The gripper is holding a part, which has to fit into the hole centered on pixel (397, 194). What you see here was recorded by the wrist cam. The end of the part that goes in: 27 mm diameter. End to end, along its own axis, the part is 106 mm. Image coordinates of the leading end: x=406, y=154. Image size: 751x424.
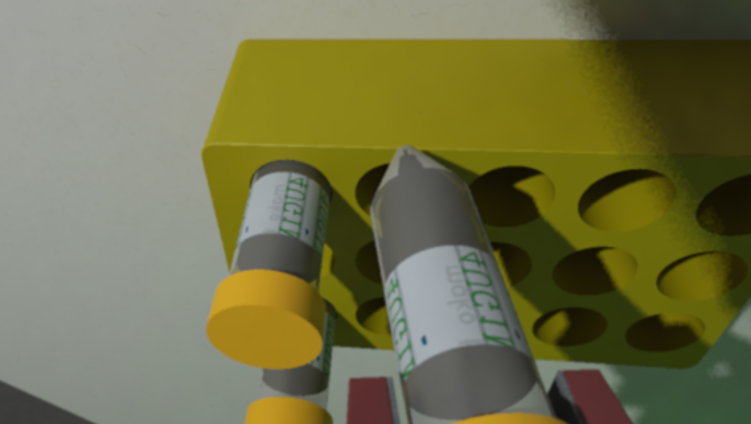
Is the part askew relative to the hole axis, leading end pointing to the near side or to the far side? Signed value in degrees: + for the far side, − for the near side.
4
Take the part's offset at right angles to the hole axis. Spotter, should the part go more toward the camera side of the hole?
No
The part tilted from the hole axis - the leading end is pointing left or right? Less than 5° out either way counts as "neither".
Left
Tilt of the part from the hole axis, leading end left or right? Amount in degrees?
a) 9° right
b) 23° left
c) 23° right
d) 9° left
d
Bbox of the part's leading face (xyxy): [394, 145, 417, 163]
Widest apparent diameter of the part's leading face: 23 px
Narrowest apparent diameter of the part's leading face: 18 px
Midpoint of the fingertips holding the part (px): x=470, y=386
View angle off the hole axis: 44°
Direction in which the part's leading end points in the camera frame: [-0.03, -0.66, 0.75]
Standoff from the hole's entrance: 0.71 cm
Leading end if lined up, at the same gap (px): x=397, y=209
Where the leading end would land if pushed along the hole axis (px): x=406, y=139
